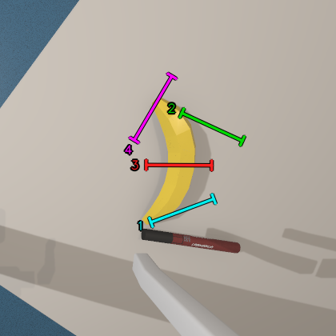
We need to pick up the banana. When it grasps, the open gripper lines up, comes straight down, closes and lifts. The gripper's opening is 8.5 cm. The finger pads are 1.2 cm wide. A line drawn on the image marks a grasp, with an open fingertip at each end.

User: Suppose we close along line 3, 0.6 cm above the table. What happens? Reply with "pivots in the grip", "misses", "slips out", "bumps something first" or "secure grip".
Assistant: secure grip
